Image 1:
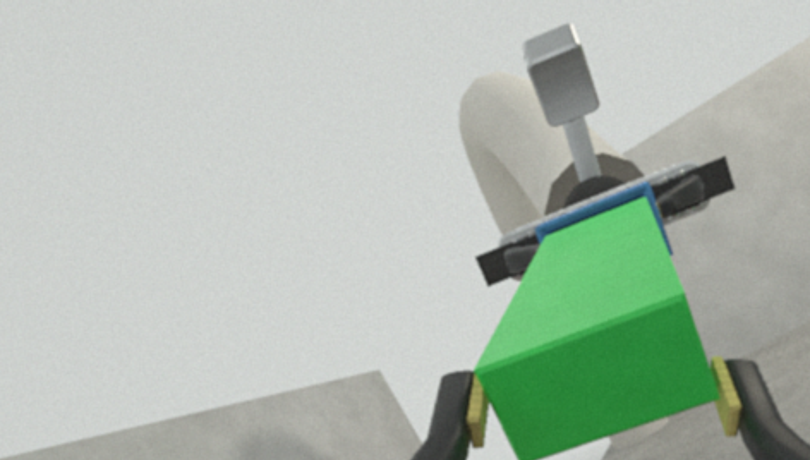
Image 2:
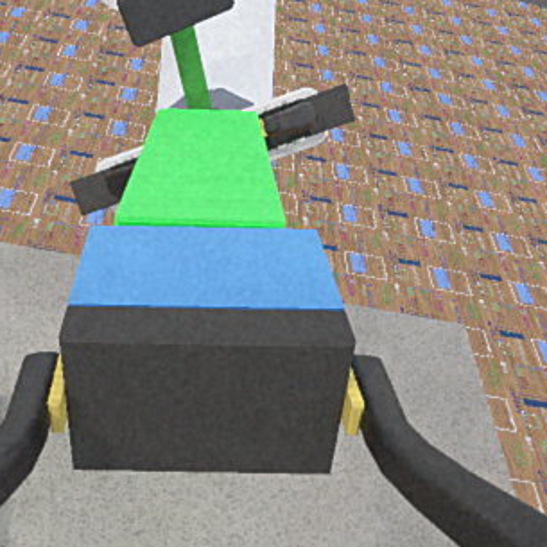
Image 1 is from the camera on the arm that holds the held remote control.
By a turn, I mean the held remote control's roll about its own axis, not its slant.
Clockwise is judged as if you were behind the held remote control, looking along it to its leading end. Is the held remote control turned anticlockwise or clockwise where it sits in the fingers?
anticlockwise
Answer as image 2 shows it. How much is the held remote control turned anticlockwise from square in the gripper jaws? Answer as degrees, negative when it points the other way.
-20
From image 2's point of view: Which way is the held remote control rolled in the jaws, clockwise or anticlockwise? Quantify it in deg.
20° clockwise
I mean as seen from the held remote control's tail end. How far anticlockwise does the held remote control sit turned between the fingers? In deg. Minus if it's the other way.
+20
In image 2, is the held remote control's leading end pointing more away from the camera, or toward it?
toward
